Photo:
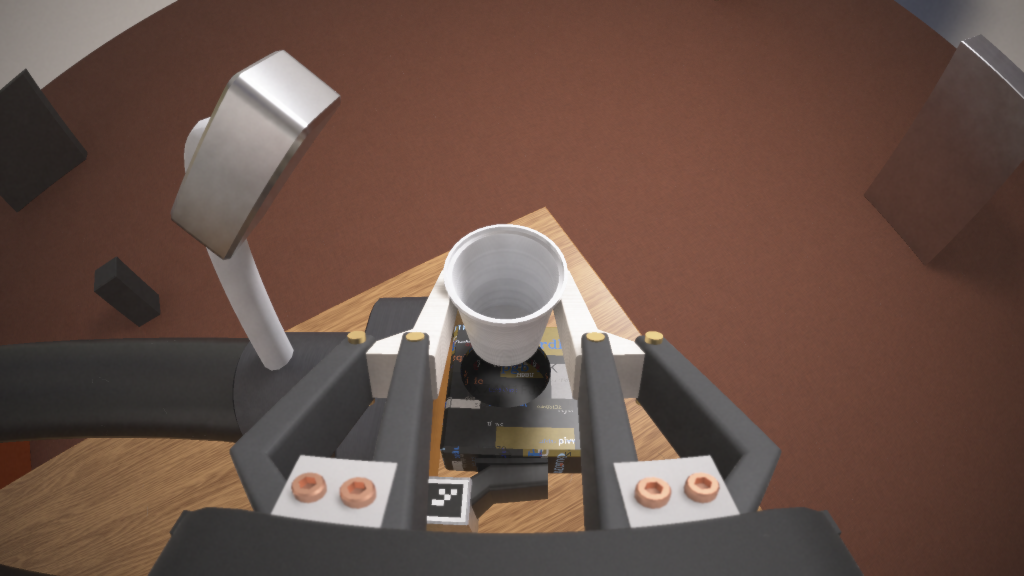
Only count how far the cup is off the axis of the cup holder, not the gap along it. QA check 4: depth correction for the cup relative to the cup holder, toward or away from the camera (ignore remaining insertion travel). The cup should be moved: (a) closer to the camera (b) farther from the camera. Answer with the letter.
a
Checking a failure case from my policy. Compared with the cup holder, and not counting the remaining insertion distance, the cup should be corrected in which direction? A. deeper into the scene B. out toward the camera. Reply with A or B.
B
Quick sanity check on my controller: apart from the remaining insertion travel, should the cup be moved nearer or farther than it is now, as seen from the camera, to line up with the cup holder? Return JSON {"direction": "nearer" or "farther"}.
{"direction": "nearer"}
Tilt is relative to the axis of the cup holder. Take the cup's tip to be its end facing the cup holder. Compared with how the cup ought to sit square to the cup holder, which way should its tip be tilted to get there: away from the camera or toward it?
Toward it
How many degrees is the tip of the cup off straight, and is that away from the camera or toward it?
10°, away from the camera
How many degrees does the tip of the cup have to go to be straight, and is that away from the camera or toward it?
10°, toward the camera
